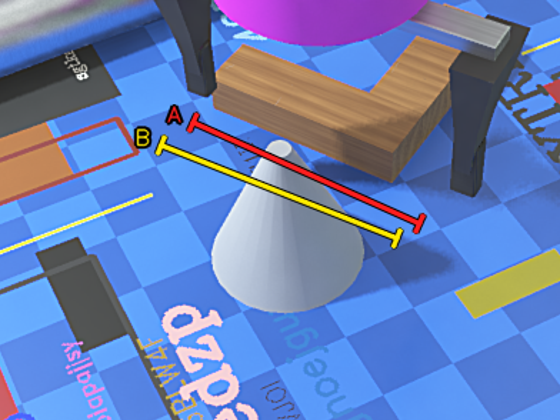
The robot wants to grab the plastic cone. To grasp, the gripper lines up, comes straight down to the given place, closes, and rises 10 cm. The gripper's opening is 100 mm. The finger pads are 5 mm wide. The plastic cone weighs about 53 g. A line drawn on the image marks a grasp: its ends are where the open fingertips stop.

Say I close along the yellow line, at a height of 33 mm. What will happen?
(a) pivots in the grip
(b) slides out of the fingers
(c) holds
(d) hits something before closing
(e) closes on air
c
